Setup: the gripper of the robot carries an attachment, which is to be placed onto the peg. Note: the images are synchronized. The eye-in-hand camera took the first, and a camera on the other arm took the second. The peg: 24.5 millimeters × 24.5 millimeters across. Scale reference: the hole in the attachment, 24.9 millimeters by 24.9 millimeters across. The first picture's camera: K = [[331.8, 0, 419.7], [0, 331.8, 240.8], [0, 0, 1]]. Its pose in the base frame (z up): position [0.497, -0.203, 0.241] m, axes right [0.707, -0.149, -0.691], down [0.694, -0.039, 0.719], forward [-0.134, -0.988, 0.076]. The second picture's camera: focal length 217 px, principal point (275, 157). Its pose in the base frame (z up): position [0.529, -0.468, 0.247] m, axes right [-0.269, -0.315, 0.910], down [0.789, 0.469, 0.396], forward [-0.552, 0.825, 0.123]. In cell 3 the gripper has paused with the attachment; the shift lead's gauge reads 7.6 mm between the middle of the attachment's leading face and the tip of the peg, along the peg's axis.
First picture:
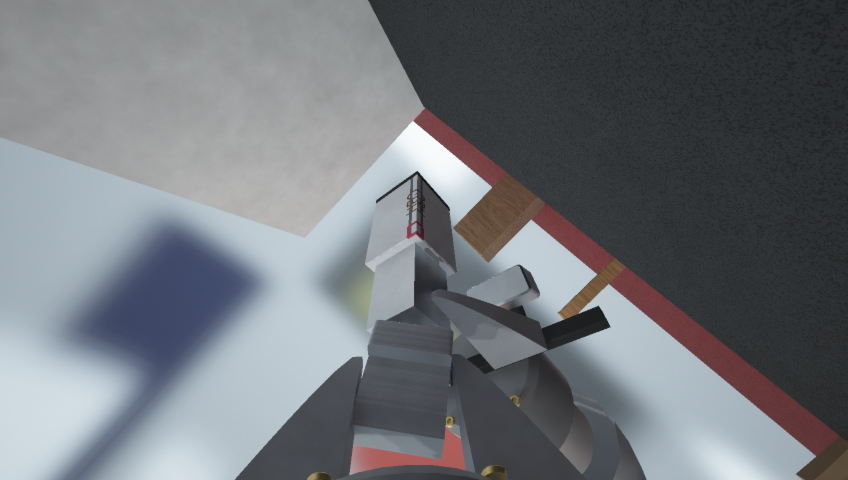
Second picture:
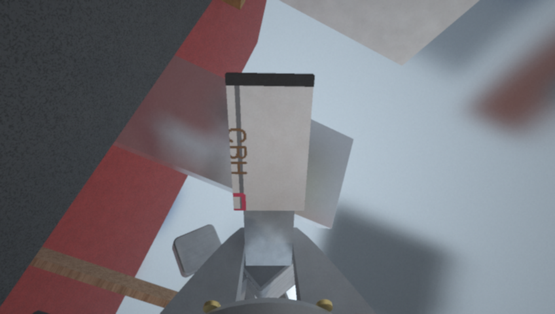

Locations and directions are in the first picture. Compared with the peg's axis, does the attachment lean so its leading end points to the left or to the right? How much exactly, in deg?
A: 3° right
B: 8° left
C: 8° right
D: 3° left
C
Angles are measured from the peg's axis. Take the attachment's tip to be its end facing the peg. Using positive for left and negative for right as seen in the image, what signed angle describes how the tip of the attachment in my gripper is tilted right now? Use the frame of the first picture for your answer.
-8°
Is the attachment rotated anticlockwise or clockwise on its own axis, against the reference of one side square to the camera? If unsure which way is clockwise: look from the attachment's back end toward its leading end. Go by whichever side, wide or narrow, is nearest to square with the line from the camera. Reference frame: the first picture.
anticlockwise
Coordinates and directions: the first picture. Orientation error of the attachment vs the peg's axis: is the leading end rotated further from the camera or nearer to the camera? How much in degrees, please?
further, 2°
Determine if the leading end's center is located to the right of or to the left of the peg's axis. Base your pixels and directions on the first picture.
right
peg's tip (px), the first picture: (409, 333)
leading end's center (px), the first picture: (413, 347)
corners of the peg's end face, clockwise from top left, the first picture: (366, 330), (413, 305), (451, 336), (405, 356)
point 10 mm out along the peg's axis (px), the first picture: (408, 355)
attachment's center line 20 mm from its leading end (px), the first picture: (404, 398)
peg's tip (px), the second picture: (268, 248)
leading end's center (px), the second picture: (264, 258)
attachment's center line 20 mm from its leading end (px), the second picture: (267, 278)
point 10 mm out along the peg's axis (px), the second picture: (268, 261)
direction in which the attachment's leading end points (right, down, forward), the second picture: [-0.07, -0.88, -0.47]
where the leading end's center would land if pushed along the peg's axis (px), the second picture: (264, 248)
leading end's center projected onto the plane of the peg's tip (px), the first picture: (413, 330)
